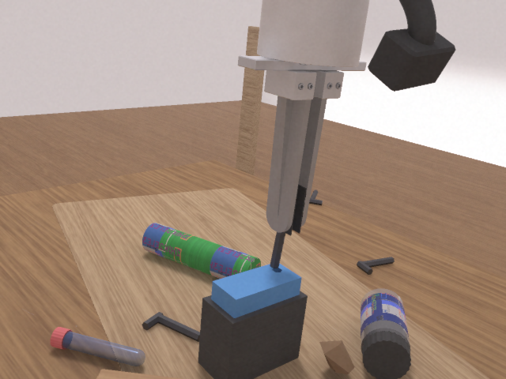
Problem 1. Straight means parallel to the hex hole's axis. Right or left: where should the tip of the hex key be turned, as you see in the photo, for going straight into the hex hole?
right
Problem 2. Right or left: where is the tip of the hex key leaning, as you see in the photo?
left
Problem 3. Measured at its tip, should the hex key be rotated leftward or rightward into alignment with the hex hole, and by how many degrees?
Rightward, 4°
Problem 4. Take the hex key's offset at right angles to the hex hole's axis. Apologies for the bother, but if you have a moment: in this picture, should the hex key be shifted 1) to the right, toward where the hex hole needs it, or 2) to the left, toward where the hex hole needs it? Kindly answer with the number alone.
1
